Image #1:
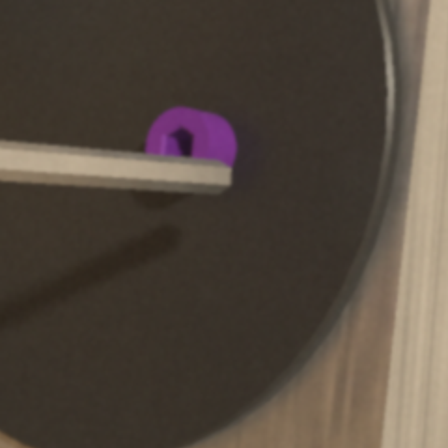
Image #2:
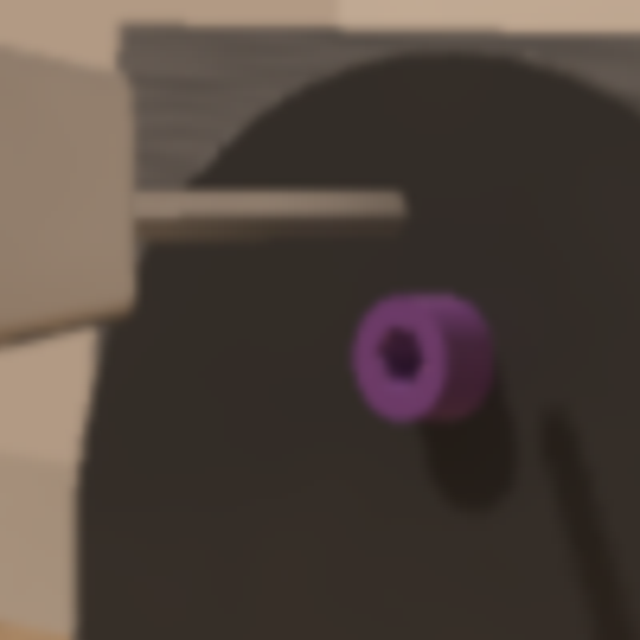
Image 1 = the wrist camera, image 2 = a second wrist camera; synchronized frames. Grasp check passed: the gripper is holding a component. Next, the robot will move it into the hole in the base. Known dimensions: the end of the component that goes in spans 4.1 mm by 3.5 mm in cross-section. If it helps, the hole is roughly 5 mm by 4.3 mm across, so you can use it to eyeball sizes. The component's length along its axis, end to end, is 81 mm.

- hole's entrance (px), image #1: (176,145)
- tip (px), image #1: (220,177)
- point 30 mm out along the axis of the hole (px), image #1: (18,115)
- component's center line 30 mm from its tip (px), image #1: (43,163)
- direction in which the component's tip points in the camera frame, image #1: [0.77, 0.02, 0.63]
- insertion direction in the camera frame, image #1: [0.74, 0.07, 0.66]
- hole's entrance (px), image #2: (399,358)
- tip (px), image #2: (389,212)
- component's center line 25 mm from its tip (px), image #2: (160,215)
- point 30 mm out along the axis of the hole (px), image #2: (120,361)
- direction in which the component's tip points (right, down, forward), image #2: [0.77, 0.02, 0.63]
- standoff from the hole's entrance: 7 mm
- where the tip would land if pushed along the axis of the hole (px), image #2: (450,215)
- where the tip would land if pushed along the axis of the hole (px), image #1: (253,183)

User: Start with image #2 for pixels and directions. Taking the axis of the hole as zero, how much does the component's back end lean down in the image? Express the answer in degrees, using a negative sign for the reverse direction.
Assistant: 2

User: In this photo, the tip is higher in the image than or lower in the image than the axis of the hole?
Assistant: higher

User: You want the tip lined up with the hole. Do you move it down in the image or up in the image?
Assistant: down

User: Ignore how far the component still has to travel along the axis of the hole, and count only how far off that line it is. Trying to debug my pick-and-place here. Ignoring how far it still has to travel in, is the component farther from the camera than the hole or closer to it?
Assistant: Closer

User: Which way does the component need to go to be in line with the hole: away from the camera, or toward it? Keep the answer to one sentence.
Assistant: It needs to go away from the camera.

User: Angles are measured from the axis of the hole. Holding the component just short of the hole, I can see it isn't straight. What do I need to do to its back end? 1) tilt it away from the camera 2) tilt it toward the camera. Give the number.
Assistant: 1

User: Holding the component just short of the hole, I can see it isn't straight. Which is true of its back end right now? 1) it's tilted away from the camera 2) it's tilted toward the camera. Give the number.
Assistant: 2

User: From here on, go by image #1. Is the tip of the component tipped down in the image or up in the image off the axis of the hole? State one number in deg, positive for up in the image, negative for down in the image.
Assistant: 3
